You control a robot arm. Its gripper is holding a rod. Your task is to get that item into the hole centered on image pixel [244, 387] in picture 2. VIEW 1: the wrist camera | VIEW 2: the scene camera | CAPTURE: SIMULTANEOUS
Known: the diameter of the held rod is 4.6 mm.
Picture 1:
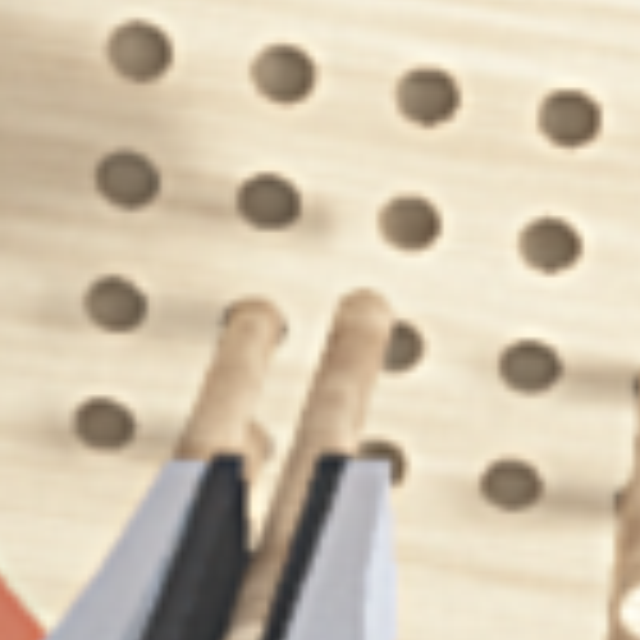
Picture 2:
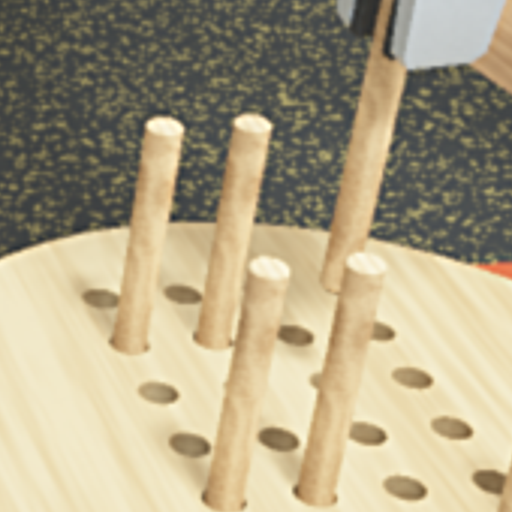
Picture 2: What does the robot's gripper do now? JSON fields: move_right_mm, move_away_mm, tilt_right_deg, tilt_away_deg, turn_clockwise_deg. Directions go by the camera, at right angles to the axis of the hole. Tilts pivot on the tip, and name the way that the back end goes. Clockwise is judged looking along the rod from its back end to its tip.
{"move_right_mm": -8.8, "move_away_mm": -6.4, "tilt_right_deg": -1, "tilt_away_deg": -1, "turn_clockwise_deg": 0}
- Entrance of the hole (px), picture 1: (392, 346)
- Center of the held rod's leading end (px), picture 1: (365, 312)
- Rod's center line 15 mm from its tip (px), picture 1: (335, 410)
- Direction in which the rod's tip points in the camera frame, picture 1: [0.00, -0.33, 0.94]
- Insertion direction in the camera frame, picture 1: [0.00, -0.35, 0.94]
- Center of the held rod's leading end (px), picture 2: (337, 285)
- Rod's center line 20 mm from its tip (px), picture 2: (368, 146)
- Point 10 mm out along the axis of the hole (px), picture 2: (257, 322)
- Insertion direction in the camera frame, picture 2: [-0.06, 0.86, 0.51]
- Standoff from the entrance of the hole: 14.0 mm
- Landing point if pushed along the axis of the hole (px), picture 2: (317, 376)
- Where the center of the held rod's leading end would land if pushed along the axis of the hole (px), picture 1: (390, 231)

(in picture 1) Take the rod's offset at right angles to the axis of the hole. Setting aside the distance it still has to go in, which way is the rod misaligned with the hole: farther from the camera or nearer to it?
Nearer
